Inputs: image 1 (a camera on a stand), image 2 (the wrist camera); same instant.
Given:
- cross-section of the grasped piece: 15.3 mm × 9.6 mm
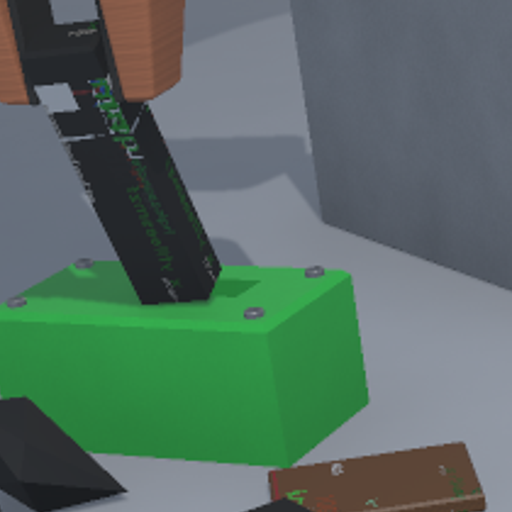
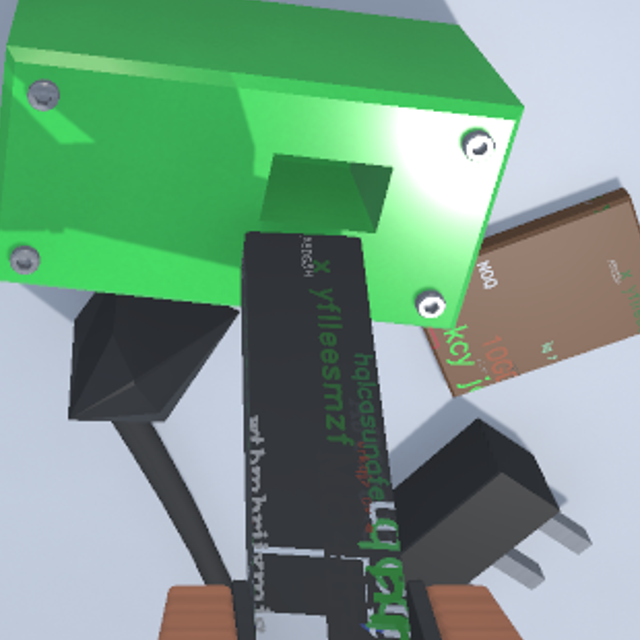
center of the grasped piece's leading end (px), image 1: (183, 289)
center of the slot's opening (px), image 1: (215, 287)
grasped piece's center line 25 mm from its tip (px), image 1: (135, 187)
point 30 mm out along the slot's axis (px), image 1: (188, 139)
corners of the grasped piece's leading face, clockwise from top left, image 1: (159, 279), (218, 274), (207, 300), (148, 304)
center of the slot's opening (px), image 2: (325, 194)
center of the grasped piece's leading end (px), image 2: (298, 250)
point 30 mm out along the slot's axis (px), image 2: (377, 344)
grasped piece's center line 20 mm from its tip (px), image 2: (308, 390)
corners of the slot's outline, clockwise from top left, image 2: (273, 153), (393, 166), (375, 233), (259, 220)
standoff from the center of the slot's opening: 2.0 mm
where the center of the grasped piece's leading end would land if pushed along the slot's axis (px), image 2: (296, 241)
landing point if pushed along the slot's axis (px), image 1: (185, 299)
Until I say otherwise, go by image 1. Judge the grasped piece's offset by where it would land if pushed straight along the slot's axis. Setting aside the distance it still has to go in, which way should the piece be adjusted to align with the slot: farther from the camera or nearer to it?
Farther
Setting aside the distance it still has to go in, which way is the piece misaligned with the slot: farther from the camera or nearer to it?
Nearer
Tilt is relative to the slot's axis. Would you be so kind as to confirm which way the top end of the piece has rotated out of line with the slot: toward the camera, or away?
Toward
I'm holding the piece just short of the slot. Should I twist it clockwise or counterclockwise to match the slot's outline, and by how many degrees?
Clockwise, 7 degrees.
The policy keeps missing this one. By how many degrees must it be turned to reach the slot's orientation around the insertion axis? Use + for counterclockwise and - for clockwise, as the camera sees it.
-7°
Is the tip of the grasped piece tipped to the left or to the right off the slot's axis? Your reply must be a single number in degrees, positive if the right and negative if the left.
+13
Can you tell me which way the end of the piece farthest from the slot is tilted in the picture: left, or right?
Left
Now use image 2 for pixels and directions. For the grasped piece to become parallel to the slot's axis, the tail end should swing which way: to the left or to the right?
right
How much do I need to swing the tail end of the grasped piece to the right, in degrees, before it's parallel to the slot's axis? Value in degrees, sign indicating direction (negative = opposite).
+10
